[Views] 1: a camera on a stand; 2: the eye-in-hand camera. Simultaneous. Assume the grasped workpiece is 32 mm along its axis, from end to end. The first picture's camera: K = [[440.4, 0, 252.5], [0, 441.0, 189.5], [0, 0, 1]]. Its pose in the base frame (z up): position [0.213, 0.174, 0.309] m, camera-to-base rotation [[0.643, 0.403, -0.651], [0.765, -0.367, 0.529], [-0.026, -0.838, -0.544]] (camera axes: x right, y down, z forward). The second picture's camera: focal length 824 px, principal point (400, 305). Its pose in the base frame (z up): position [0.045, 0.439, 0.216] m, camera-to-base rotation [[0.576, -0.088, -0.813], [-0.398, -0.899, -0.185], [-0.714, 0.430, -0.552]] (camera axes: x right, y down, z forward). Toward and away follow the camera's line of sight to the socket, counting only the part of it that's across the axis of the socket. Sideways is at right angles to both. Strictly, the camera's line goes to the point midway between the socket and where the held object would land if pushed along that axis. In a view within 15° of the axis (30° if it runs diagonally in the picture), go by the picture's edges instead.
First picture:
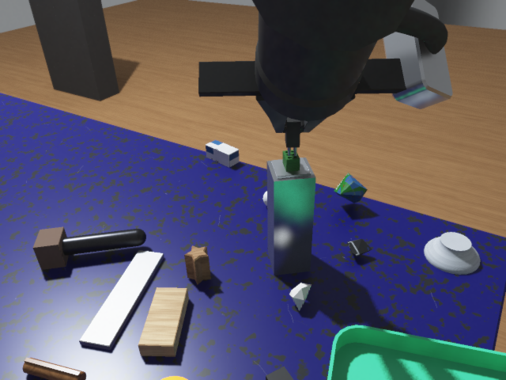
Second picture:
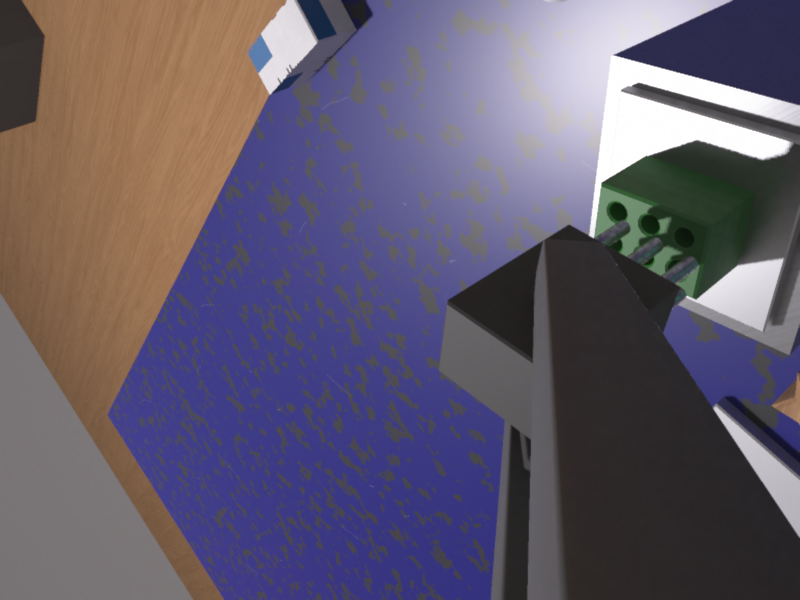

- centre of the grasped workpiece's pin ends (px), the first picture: (291, 152)
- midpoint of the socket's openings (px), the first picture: (291, 154)
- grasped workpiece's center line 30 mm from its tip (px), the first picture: (292, 120)
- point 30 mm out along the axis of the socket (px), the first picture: (292, 122)
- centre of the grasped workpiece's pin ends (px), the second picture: (651, 260)
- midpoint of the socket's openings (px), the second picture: (646, 241)
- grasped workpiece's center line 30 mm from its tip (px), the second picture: (506, 365)
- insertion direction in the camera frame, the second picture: [0.71, -0.43, 0.55]
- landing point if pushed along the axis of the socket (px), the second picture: (665, 249)
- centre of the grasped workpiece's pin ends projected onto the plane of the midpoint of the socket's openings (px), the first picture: (291, 156)

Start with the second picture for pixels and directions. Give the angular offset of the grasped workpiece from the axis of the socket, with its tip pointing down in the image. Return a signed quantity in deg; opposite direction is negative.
0

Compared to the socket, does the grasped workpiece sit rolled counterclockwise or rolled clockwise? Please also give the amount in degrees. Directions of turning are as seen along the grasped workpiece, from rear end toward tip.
clockwise, 7°

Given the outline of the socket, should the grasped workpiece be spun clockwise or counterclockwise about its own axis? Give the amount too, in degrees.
counterclockwise, 7°

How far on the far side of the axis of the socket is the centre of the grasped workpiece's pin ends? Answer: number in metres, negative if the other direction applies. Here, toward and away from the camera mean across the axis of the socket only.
-0.0017

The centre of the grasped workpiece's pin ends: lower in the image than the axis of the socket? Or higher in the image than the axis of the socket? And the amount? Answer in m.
lower, 0.0024 m

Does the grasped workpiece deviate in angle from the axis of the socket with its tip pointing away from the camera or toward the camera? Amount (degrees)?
0°
